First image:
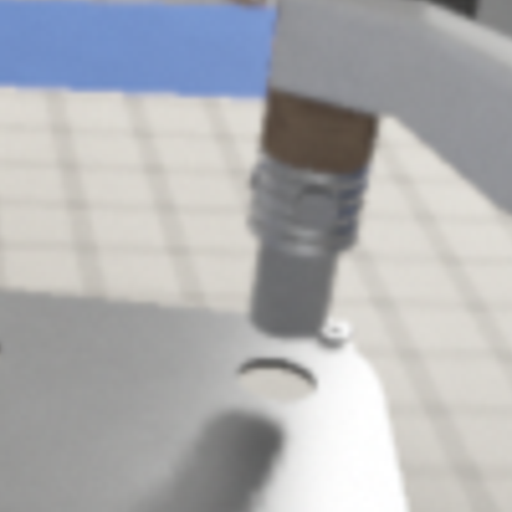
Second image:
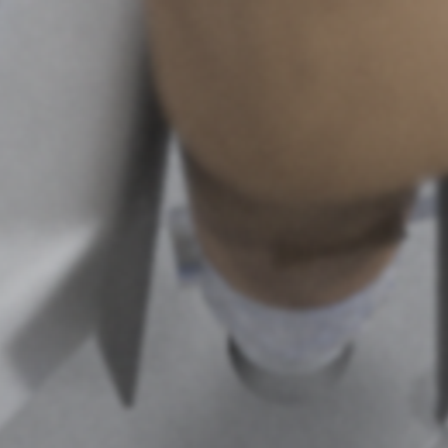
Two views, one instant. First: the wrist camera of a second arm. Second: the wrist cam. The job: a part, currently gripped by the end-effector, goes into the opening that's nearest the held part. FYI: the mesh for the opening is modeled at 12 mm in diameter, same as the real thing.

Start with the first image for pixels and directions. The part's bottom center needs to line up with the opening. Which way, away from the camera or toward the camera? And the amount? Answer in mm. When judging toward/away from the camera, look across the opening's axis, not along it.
0 mm
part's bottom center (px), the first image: (286, 321)
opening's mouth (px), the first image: (277, 379)
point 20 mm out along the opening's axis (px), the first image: (298, 259)
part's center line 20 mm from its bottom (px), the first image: (308, 196)
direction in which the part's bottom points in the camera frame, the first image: [-0.11, 0.86, 0.49]
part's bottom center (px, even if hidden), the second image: (292, 304)
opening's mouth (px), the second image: (290, 335)
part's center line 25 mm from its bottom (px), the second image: (300, 204)
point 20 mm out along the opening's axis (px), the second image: (295, 269)
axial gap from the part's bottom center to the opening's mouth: 10 mm
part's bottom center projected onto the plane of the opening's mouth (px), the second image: (290, 334)
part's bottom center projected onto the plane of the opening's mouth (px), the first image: (277, 379)
